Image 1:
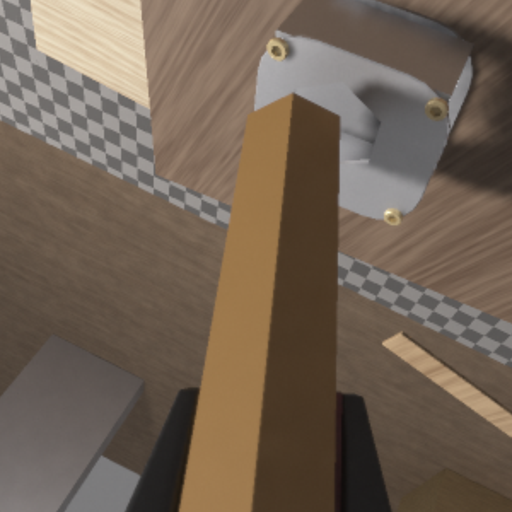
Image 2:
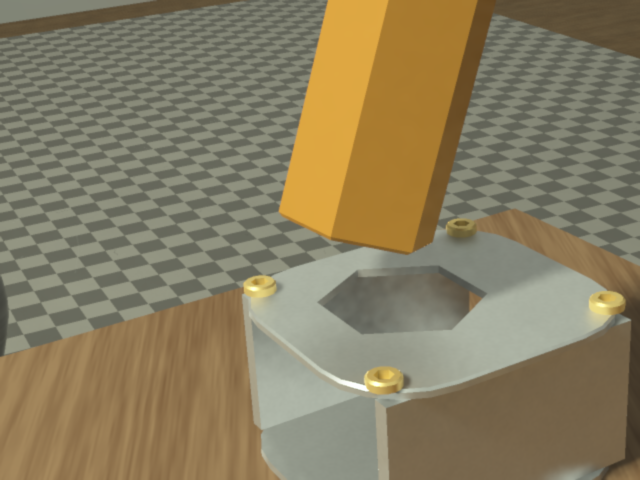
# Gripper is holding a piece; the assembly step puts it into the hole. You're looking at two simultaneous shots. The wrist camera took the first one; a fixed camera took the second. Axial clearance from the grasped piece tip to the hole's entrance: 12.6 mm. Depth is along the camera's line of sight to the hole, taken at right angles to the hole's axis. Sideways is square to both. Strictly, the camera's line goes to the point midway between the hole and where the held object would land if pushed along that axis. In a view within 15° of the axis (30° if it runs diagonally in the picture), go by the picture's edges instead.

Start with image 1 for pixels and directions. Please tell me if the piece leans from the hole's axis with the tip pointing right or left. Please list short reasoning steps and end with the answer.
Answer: Tip at [294, 134]
50 mm back along its center line: [280, 293]
If it were straight, that would be at [199, 273]
The difference has a component of 78.2 px right
At about 4.89 px/mm, that's 78.2 / 4.89 = 16.0 mm
Its rear end leans asin(16.0 / 50) = 19° that way, so its tip points left
Answer: left

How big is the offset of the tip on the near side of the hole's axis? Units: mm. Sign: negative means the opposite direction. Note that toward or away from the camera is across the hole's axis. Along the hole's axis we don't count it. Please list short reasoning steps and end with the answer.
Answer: Image 1: tip at [294, 134], hole at [332, 126]
Image 2: tip at [355, 231], hole at [402, 297]
Let g be the gap along the axis, d the offset away from image 1's camera, and s the offset to the right in image 1
s ≈ -7.1 mm
In image 1 it looks 6.9 mm out along the axis: 0.65 g + 0.76 d + 0.03 s = 6.9
In image 2 it looks 11.2 mm out along the axis: 0.9 g - 0.42 d + 0.11 s = 11.2
Solving: g = 12.6 mm, d = -1.4 mm
Answer: 1.4

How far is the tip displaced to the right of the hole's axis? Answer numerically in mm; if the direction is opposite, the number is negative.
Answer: -7.1

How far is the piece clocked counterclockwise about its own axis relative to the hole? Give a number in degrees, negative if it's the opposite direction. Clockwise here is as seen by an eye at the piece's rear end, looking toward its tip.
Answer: 9
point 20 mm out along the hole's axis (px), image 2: [398, 186]
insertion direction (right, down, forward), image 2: [0.06, 0.92, 0.39]
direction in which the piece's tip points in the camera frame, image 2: [-0.23, 0.95, 0.21]
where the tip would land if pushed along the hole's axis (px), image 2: [359, 300]
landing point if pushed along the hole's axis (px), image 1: [313, 108]

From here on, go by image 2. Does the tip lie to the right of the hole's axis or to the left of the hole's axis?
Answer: left

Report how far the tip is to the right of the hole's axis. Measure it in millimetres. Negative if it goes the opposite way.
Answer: -7.2
